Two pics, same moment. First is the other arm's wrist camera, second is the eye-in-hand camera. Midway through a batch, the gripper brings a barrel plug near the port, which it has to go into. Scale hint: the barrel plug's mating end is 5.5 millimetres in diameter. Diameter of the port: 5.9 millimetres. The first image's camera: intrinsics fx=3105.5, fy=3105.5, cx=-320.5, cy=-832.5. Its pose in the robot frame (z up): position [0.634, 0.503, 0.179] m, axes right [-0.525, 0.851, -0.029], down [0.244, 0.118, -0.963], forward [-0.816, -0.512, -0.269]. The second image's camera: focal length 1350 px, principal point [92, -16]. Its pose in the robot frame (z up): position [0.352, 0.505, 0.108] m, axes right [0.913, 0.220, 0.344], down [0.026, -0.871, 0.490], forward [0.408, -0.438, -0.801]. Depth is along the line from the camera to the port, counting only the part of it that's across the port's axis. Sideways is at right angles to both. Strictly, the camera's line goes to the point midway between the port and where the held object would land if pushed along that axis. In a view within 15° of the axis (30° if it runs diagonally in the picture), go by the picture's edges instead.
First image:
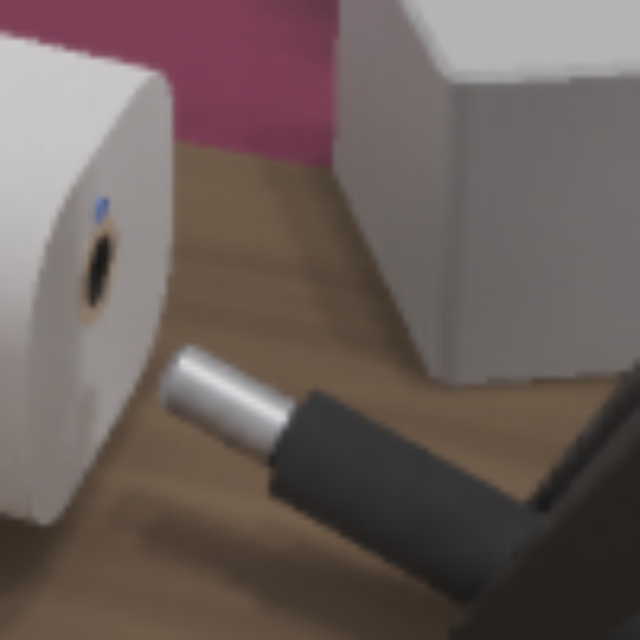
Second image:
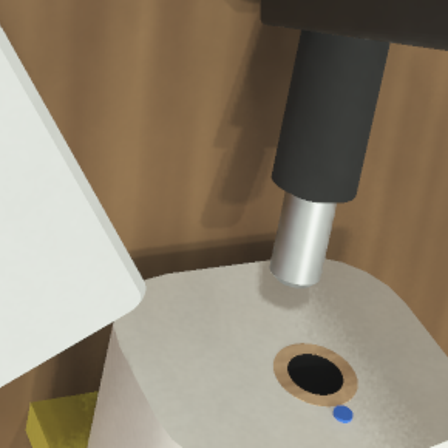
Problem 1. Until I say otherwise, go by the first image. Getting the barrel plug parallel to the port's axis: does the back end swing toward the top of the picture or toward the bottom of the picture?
up

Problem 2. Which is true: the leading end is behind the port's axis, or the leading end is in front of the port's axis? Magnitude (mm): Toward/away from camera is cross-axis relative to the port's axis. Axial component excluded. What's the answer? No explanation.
behind, 4.8 mm

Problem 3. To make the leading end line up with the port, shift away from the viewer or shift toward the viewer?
toward
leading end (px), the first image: [168, 372]
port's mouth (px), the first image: [98, 270]
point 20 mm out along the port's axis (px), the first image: [338, 335]
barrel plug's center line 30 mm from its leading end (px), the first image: [519, 568]
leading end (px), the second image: [293, 279]
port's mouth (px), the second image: [315, 374]
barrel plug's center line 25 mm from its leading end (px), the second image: [340, 59]
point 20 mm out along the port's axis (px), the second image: [362, 223]
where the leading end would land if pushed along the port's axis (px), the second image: [281, 322]
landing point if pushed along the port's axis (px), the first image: [97, 352]
